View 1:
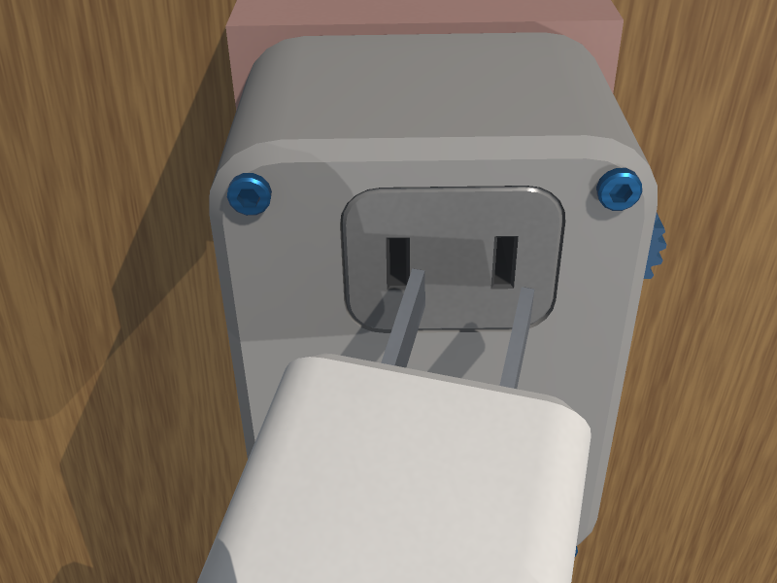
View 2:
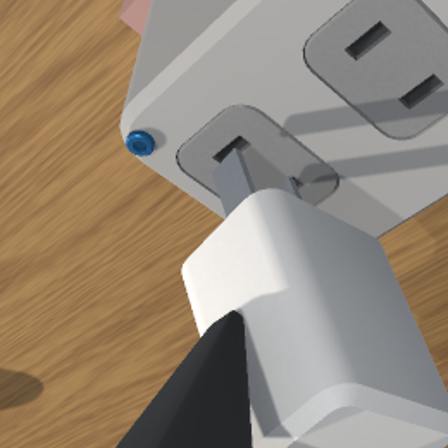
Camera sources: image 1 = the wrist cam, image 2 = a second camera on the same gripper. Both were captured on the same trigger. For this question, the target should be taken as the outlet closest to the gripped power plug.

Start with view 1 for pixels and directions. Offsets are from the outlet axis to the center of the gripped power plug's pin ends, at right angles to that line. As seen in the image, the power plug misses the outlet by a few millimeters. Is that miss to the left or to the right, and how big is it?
To the right, 2.1 mm
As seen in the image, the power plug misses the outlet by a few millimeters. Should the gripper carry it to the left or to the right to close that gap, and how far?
To the left, 2.1 mm
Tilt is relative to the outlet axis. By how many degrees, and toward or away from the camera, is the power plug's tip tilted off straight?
12 degrees, toward the camera.
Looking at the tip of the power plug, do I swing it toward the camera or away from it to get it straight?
Away
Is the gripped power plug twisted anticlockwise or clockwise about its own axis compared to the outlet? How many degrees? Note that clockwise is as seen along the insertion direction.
0°
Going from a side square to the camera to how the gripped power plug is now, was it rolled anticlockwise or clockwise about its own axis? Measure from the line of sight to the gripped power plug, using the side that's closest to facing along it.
Anticlockwise
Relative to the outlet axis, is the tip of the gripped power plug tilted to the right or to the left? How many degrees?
Right, 17°
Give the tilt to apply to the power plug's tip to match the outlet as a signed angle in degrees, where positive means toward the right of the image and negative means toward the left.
-17°
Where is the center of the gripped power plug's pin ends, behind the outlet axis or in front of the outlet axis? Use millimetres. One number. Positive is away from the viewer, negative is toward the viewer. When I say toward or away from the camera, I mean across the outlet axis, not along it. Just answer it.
2.0
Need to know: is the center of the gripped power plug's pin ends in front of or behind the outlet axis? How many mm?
Behind, 2.0 mm
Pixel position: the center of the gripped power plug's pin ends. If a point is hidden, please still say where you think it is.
(472, 294)
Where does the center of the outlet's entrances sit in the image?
(451, 263)
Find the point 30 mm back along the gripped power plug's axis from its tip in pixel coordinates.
(410, 526)
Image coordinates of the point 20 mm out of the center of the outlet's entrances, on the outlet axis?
(462, 375)
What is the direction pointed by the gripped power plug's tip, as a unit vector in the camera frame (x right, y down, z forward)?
[0.26, -0.74, 0.62]
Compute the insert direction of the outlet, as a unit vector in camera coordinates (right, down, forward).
[0.00, -0.59, 0.81]
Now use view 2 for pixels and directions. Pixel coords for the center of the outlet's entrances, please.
(258, 171)
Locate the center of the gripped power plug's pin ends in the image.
(253, 174)
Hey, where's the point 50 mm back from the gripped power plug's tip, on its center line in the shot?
(339, 407)
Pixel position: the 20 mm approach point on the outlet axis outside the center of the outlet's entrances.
(247, 255)
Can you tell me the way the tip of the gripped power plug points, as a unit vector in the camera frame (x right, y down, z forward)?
[-0.30, -0.82, 0.49]
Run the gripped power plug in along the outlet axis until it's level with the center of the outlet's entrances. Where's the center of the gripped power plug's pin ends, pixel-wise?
(255, 159)
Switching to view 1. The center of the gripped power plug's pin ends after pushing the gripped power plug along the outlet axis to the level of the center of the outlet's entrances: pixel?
(469, 275)
